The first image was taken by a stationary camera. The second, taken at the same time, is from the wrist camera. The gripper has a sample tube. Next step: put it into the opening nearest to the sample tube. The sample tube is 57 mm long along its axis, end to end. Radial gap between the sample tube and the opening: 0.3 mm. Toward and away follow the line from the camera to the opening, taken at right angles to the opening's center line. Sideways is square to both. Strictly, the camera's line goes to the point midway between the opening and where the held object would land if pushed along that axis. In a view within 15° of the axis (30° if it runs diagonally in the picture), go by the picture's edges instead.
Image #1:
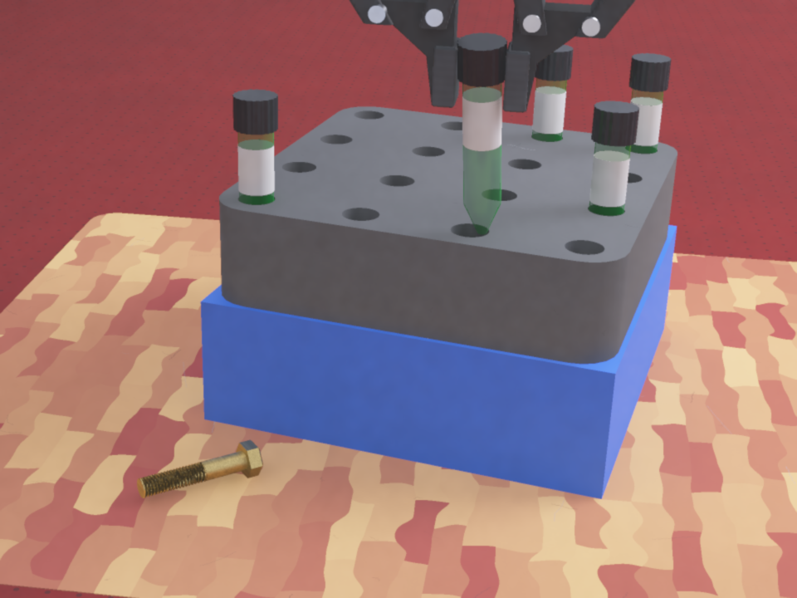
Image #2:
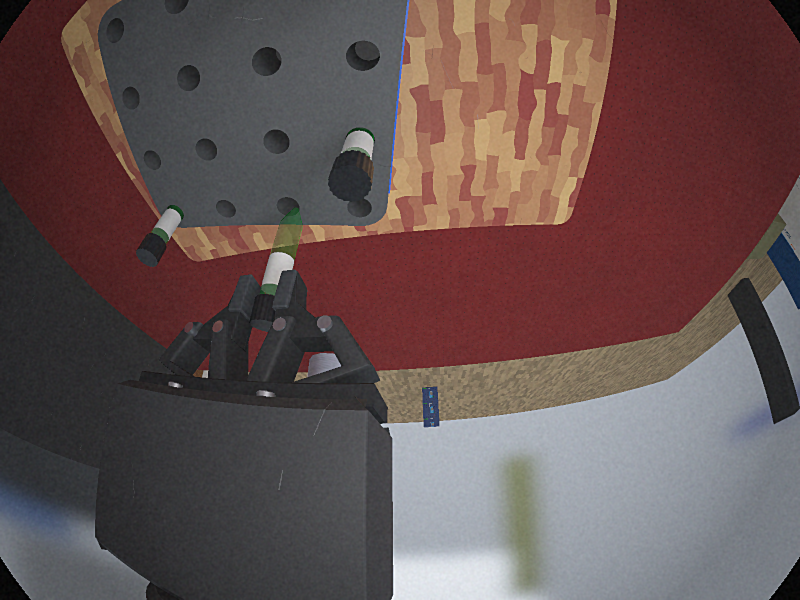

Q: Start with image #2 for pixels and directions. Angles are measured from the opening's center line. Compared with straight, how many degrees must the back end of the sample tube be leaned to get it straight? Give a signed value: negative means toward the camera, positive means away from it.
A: -8°
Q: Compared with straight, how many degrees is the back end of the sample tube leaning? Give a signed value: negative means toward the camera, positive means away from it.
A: +8°
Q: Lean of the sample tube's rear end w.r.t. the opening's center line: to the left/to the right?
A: Right
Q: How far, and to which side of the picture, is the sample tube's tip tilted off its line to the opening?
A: 3° to the left
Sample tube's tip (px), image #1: (482, 232)
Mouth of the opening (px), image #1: (469, 230)
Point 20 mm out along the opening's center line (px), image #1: (473, 163)
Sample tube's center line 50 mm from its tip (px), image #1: (482, 67)
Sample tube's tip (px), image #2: (296, 209)
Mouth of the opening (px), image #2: (288, 206)
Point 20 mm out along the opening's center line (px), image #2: (276, 236)
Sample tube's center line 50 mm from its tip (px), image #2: (269, 308)
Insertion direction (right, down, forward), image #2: [-0.01, -0.82, 0.57]
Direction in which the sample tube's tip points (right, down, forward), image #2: [0.02, -0.90, 0.44]
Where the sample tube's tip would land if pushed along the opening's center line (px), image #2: (296, 208)
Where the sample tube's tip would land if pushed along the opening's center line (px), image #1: (482, 233)
